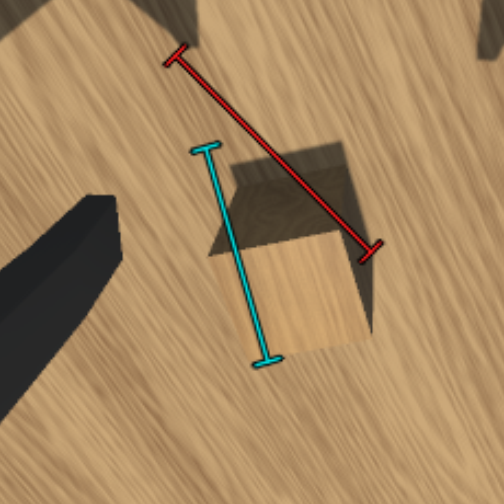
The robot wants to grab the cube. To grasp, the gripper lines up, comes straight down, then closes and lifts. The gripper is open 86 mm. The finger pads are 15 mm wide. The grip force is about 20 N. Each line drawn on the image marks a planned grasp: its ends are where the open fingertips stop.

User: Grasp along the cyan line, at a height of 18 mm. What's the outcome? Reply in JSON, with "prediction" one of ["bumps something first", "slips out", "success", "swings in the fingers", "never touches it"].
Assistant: {"prediction": "success"}
